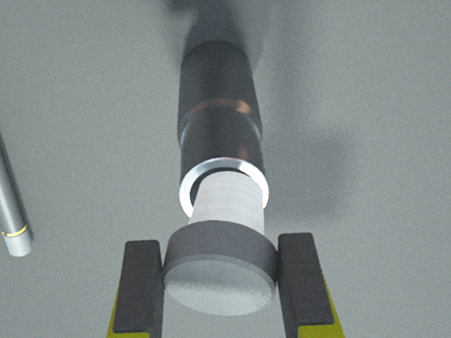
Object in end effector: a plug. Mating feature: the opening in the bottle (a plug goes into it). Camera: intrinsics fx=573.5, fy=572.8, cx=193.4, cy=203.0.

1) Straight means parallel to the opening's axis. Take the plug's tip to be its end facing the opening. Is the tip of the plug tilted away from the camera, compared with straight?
No

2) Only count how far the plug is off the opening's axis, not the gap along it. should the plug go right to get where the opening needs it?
no

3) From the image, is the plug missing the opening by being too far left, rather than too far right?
No

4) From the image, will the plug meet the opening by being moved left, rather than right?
Yes

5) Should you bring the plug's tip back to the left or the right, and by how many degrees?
The left, 9.9°

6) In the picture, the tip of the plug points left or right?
right

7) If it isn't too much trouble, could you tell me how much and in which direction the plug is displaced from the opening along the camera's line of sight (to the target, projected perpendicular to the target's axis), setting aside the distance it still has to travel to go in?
8.1 mm toward the camera
